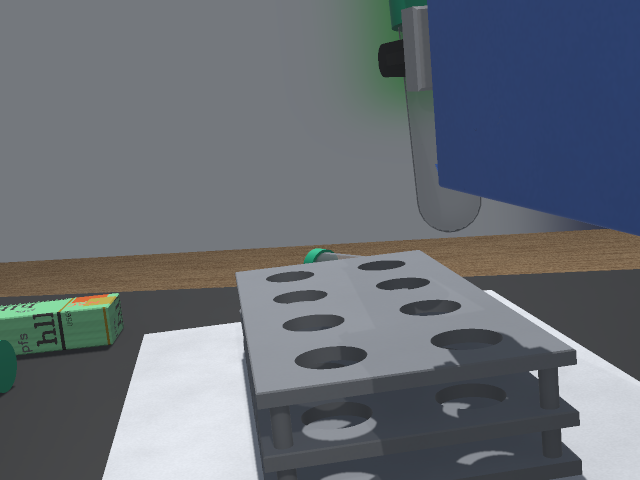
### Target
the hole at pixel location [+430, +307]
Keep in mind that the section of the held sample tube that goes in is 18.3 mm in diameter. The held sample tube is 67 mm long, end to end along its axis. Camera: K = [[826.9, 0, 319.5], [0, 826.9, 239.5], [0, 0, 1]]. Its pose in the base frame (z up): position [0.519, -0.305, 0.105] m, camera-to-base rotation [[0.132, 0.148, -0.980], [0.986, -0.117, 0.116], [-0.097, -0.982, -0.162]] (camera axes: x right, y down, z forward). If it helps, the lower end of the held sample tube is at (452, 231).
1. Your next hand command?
Tilt the held sample tube's top 5° toward the camera, pivoting on its tip. Move the held sample tube 8 mm left and 20 mm away from the camera. Then slide it straight in.
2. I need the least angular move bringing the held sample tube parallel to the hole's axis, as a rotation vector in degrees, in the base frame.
[0, 5, 0]
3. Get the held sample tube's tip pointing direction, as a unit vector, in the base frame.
[0.09, 0.01, -1.00]
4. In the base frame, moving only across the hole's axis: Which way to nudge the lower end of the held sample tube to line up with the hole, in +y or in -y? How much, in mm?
3 mm -y
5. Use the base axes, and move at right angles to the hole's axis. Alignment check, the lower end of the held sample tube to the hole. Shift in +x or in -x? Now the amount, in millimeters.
21 mm -x
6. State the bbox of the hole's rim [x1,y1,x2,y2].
[399, 299, 461, 315]
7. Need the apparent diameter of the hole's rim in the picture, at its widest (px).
62
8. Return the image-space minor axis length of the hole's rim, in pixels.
16
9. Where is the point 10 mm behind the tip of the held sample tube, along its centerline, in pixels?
(448, 196)
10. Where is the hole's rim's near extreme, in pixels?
(430, 315)
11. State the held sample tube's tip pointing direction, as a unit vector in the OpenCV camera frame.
[0.12, 0.99, 0.07]
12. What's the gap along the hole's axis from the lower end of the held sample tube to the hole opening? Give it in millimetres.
27 mm
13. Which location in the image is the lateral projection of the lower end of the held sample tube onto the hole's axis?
(423, 223)
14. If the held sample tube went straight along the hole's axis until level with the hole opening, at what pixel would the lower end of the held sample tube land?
(459, 322)
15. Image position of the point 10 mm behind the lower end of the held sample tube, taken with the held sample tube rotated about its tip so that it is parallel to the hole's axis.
(449, 197)
